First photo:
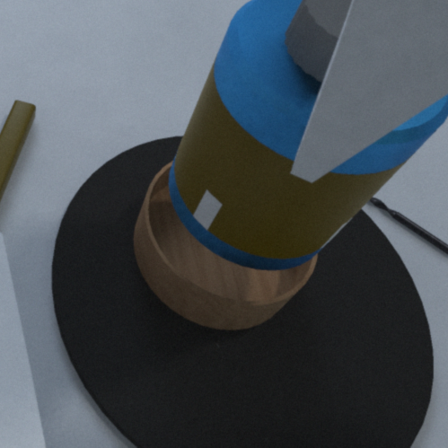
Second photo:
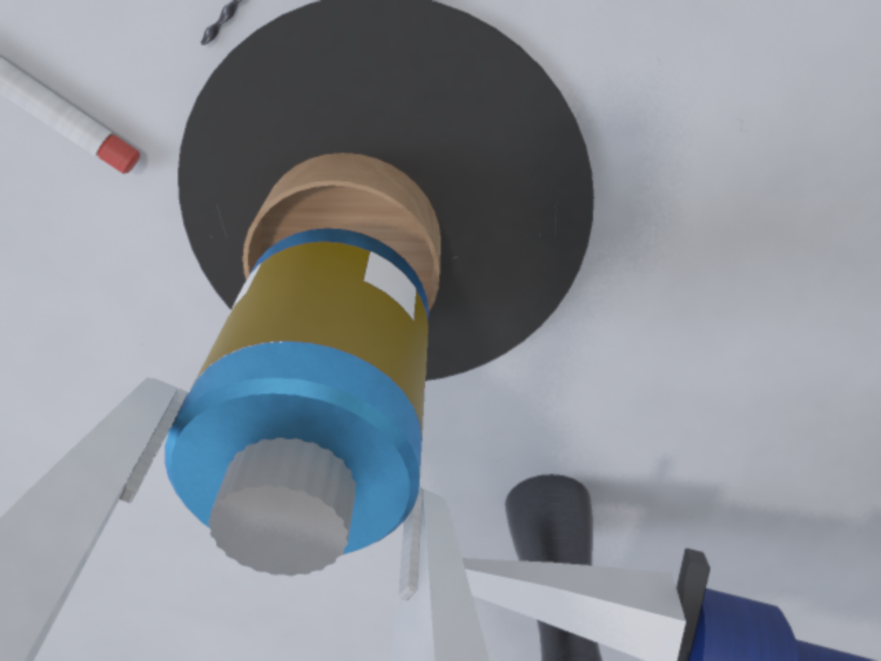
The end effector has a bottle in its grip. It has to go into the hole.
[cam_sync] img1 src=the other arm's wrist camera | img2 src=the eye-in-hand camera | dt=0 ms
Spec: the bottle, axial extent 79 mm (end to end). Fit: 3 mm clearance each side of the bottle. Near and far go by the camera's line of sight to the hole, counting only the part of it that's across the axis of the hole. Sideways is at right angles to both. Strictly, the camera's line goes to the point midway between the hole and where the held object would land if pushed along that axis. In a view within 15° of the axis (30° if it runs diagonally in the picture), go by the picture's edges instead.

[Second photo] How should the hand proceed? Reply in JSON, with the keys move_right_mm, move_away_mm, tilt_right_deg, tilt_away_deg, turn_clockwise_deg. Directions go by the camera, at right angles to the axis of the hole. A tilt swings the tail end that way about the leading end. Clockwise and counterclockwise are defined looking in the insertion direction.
{"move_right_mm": -1.8, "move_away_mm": -0.1, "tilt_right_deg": 0, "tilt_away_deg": 0, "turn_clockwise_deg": 0}
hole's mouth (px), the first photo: (229, 221)
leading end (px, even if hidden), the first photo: (246, 198)
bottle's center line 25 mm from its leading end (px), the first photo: (274, 154)
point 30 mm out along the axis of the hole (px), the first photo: (258, 174)
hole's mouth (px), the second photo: (341, 274)
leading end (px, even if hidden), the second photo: (338, 307)
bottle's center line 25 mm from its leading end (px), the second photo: (325, 359)
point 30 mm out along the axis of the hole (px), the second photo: (326, 328)
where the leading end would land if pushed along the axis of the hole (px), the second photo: (347, 275)
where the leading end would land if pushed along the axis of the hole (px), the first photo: (229, 225)
